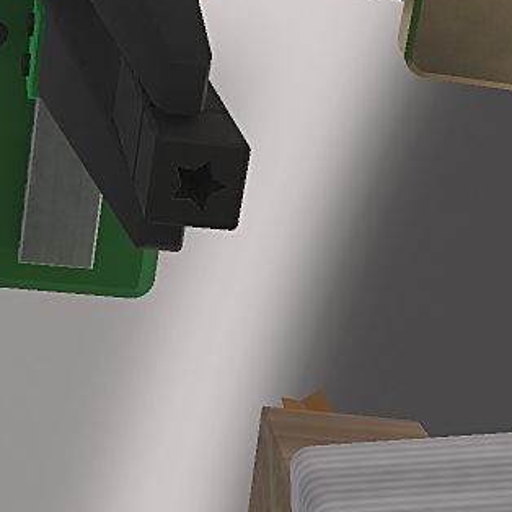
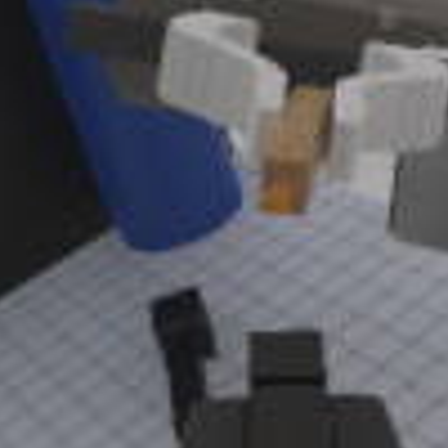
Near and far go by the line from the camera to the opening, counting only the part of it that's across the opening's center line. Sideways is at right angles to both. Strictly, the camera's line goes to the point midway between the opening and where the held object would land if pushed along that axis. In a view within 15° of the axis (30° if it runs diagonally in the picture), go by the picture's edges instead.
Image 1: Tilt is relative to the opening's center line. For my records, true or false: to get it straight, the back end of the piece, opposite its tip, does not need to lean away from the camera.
False
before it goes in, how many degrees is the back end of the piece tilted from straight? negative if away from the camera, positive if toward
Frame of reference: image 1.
+10°
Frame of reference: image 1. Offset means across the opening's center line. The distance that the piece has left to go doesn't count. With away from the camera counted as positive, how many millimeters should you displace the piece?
-1 mm
